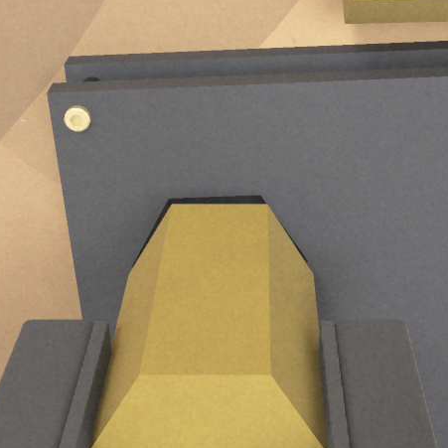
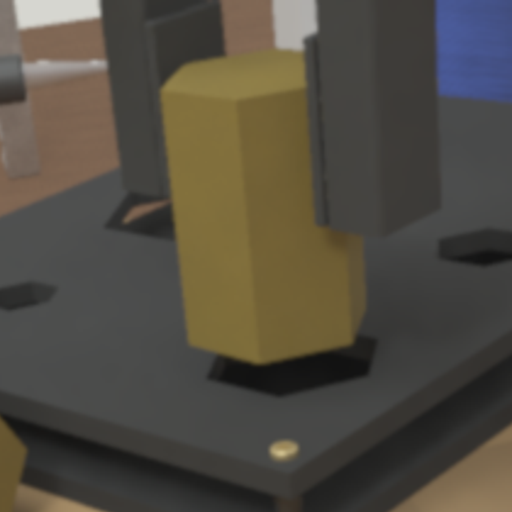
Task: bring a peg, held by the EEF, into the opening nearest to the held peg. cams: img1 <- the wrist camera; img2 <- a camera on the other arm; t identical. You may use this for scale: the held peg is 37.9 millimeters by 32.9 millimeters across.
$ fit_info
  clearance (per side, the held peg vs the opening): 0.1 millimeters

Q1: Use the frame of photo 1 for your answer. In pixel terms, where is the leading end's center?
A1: (221, 274)
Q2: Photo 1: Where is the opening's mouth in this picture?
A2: (219, 264)
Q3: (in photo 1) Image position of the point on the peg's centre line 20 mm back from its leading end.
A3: (216, 335)
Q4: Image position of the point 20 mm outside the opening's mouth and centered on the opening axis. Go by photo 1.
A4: (215, 321)
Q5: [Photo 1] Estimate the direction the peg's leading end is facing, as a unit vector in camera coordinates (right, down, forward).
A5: [0.00, -0.41, 0.91]
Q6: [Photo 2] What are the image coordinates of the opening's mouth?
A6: (293, 358)
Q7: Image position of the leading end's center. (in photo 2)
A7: (278, 325)
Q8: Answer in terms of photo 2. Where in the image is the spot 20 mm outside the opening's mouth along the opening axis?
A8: (285, 265)
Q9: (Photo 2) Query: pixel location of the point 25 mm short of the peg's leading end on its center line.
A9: (268, 205)
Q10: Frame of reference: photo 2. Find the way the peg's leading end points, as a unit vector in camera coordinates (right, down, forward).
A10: [0.11, 0.85, 0.51]
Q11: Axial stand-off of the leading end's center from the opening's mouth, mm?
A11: 8.0 mm
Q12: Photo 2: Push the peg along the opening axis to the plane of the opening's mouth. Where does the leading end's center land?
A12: (281, 362)
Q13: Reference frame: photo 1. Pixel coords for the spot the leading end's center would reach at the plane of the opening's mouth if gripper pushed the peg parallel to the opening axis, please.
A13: (222, 253)
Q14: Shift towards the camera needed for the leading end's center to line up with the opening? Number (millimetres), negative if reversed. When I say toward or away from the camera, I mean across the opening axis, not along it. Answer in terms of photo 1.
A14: -2.8
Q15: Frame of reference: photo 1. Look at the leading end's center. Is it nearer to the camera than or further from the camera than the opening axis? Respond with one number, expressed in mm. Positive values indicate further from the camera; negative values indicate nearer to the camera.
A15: -2.8
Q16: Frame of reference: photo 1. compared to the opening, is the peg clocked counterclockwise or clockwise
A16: clockwise
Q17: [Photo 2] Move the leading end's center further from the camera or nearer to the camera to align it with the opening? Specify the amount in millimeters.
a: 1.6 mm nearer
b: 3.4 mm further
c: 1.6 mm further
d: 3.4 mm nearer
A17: c
